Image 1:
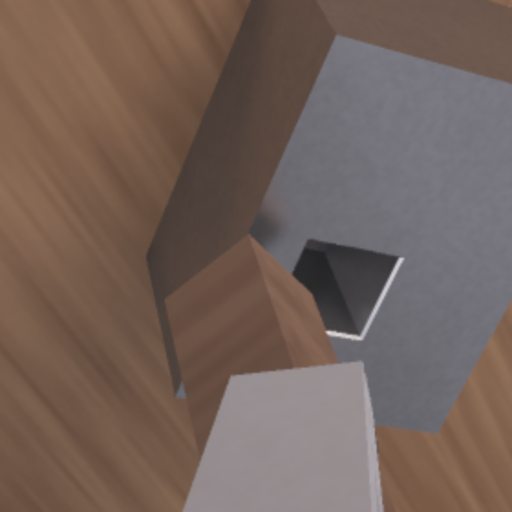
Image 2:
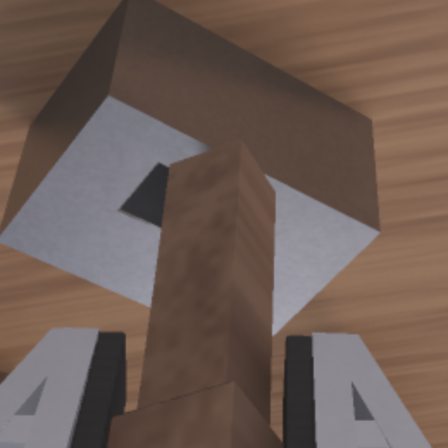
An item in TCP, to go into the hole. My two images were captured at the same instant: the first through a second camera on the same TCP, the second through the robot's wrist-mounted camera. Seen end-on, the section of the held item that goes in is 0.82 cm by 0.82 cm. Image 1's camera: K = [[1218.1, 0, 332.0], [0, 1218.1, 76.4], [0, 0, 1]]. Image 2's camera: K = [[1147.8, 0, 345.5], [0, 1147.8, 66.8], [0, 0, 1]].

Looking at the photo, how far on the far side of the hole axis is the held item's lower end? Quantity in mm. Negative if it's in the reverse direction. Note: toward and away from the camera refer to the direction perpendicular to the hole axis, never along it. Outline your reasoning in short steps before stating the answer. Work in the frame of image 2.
Image 2: tip at (223, 176), hole at (172, 203)
Image 1: tip at (238, 294), hole at (336, 290)
Let g be the gap along the axis, d the offset away from image 2's camera, and s the offset to the right in image 2
s ≈ 5.2 mm
In image 2 it looks -3.3 mm out along the axis: 0.7 g + 0.71 d - 0.02 s = -3.3
In image 1 it looks -7.0 mm across the axis (right is positive): 0.97 d + 0.24 s = -7.0
Solving: g = 4.1 mm, d = -8.5 mm
So: -8.5
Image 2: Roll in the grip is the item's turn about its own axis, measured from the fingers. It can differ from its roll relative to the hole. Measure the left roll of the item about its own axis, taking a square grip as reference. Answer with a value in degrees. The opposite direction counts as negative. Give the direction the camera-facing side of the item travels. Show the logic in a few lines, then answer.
Across its tip, its midline runs from (188, 188) to (259, 164)
Square in the fingers, that would run from (184, 175) to (263, 178)
So it's rolled about 27° left
So: +27
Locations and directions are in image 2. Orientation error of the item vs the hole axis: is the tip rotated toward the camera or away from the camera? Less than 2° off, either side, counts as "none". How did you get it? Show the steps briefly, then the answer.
Tip at (223, 176)
30 mm back along its center line: (204, 421)
If it were straight, that would be at (204, 421)
The difference has a component of 0.0 px away from the camera
At about 7.23 px/mm, that's 0.0 / 7.23 = 0.0 mm
Its rear end leans asin(0.0 / 30) = 0° that way
So: none
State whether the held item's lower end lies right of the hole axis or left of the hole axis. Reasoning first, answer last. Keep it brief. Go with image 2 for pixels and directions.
Tip at (223, 176), hole at (172, 203)
Gap along the axis ≈ 4.1 mm
Pushed straight in, it lands at (225, 151)
Its miss has a component of 48.0 px right
Scale that way ≈ 9.19 px/mm
Offset = 48.0 / 9.19 = 5.2 mm
So: Right
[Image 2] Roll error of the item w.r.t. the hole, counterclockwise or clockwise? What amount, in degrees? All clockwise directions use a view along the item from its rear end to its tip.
Clockwise, 31°
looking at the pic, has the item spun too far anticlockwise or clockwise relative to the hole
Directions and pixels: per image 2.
clockwise
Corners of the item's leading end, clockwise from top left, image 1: (163, 297), (248, 232), (311, 292), (230, 353)
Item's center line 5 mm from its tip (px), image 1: (251, 336)
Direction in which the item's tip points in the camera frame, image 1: [-0.25, -0.47, 0.85]
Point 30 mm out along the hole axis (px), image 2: (142, 435)
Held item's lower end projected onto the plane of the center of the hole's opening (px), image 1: (229, 263)
